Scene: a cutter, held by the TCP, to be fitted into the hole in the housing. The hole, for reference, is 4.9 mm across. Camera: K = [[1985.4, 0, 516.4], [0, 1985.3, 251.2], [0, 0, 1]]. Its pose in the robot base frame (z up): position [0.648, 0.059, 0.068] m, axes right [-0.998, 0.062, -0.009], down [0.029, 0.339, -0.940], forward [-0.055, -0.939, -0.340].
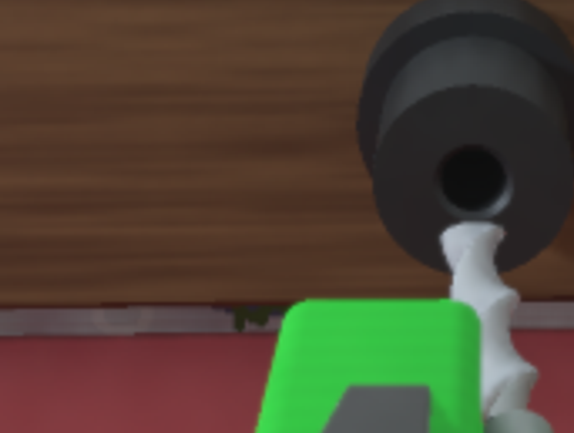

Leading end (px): (473, 235)
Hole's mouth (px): (473, 182)
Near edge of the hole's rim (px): (473, 150)
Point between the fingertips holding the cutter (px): (531, 420)
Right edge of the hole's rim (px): (506, 182)
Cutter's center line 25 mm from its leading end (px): (506, 397)
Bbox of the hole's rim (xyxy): [440, 151, 506, 213]
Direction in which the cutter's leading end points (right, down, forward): [-0.10, -0.38, 0.92]
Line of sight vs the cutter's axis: 23°
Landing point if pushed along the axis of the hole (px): (473, 196)
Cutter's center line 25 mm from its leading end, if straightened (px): (472, 379)
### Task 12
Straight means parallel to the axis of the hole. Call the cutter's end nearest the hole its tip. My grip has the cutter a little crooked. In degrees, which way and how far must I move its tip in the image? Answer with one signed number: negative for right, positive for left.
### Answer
-5°
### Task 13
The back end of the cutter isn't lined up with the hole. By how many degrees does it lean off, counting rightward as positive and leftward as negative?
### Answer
+5°
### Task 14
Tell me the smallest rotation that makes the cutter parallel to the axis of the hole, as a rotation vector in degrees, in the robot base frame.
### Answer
[3, 0, -4]
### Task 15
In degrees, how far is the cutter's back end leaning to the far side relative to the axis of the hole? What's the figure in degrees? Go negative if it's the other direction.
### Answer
3
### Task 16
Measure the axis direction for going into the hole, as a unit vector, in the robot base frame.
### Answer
[-0.04, -1.00, 0.00]
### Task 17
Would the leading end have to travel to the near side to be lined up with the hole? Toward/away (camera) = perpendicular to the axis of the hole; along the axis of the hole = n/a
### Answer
Yes
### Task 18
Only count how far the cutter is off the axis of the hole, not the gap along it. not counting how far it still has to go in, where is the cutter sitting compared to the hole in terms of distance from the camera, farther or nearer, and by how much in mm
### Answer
farther, 1.1 mm
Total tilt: 5°
